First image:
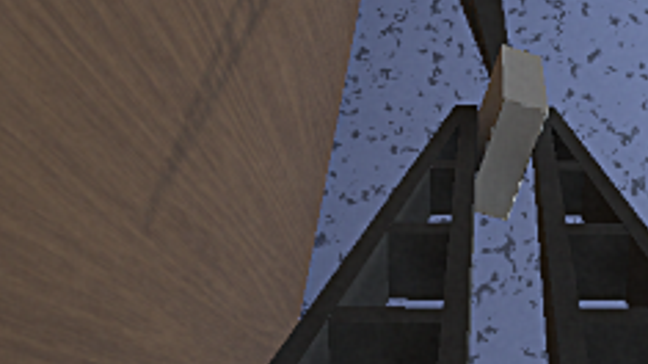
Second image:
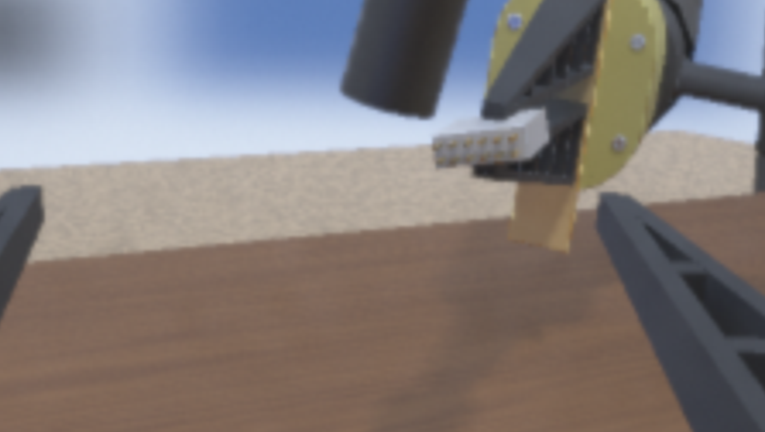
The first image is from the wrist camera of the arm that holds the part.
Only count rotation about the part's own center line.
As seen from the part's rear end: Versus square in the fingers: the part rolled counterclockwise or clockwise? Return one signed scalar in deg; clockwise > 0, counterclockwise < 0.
17
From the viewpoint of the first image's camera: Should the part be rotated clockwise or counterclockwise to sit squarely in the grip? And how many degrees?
counterclockwise, 17°
